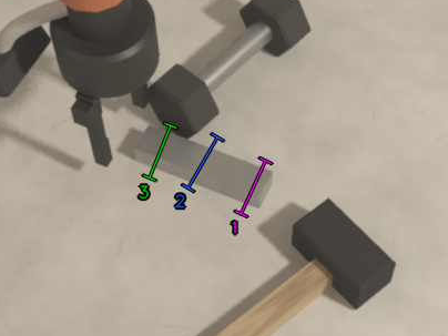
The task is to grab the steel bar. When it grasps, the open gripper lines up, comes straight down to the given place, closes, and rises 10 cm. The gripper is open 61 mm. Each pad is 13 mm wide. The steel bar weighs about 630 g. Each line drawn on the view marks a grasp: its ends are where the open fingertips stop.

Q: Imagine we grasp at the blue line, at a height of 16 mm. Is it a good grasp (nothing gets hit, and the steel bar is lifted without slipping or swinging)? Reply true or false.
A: true
